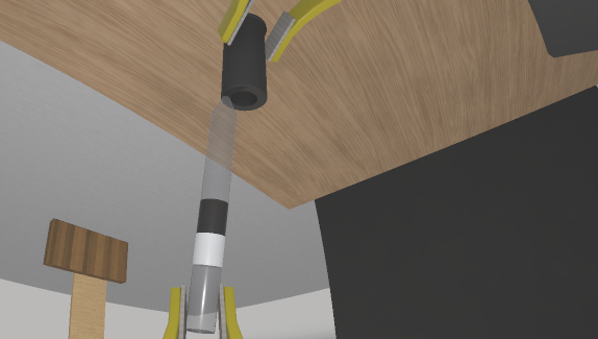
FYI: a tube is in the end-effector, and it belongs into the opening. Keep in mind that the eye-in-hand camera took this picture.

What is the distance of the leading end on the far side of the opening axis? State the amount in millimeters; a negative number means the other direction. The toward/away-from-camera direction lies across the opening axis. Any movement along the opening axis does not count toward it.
-1
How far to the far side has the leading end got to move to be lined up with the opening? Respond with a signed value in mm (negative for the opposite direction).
1
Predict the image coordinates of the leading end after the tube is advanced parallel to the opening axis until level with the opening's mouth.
(226, 97)
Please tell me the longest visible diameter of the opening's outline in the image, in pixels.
27
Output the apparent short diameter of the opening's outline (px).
15
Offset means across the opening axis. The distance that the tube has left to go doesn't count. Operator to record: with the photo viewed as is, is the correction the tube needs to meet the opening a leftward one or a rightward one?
Rightward
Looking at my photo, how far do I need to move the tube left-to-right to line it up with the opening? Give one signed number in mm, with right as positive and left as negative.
+9 mm
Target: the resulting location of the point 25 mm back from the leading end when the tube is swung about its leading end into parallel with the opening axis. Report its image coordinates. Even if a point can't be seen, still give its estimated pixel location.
(224, 143)
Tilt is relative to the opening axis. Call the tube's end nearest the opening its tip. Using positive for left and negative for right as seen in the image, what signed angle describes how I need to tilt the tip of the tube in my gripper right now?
3°
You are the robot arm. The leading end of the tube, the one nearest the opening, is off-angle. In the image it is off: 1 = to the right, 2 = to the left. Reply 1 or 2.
1
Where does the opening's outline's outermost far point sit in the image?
(243, 106)
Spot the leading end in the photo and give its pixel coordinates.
(226, 97)
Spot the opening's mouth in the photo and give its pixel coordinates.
(244, 99)
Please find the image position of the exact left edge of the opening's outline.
(230, 98)
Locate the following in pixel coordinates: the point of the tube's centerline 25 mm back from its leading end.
(221, 142)
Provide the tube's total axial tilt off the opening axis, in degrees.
3
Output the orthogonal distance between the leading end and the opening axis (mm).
9
